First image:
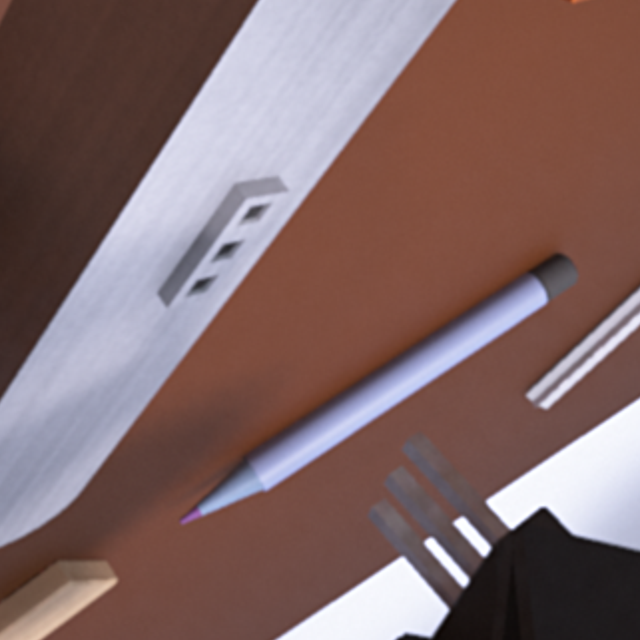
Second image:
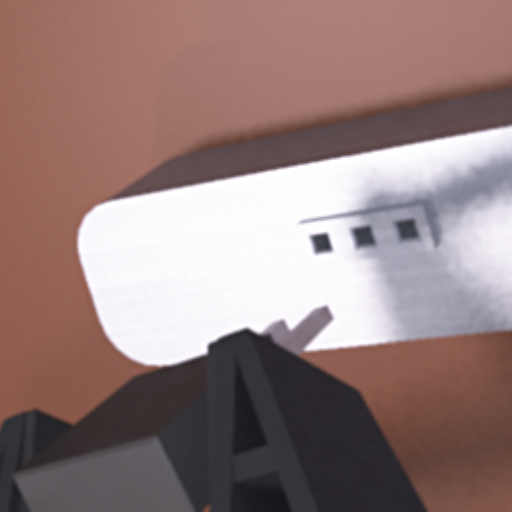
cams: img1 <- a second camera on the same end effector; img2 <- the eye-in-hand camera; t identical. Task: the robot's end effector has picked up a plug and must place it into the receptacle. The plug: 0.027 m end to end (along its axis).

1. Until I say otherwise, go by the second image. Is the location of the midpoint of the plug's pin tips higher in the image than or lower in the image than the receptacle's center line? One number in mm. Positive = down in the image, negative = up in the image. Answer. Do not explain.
-0.7

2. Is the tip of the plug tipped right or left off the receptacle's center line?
right

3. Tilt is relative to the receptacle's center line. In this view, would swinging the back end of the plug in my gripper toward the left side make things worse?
Yes

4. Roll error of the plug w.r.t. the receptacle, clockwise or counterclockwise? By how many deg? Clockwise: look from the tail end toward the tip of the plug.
counterclockwise, 13°

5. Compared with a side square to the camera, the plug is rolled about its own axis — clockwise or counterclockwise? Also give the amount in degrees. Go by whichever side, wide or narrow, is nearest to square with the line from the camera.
clockwise, 18°

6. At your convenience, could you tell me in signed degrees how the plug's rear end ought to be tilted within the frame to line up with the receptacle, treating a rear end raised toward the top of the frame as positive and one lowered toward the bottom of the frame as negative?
+3°

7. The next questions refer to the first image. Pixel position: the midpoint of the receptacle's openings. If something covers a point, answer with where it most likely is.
(227, 251)

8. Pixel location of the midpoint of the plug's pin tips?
(393, 474)

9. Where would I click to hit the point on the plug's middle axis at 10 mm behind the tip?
(473, 564)

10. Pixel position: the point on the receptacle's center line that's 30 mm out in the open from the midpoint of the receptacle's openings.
(425, 530)

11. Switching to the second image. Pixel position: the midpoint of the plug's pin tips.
(282, 327)

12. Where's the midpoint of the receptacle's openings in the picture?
(363, 237)

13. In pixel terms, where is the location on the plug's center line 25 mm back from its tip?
(116, 478)

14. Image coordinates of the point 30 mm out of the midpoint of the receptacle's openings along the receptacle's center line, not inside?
(262, 361)

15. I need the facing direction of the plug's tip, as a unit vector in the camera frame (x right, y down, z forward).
[0.56, -0.24, 0.79]

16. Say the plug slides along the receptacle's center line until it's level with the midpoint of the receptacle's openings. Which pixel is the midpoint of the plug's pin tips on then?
(361, 230)

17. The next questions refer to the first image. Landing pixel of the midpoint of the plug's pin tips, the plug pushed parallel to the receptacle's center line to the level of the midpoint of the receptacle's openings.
(233, 250)
